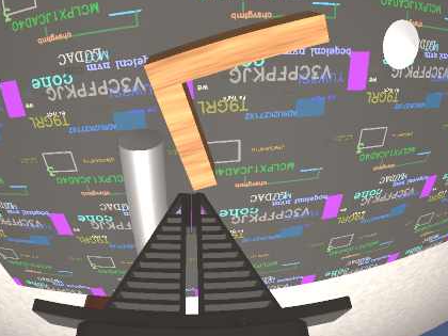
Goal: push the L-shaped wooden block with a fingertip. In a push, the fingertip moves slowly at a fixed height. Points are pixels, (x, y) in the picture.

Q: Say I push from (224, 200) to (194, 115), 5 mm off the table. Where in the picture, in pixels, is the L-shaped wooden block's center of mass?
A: (215, 83)

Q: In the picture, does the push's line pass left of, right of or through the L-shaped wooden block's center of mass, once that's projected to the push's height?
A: Left of it

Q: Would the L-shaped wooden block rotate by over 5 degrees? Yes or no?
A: Yes
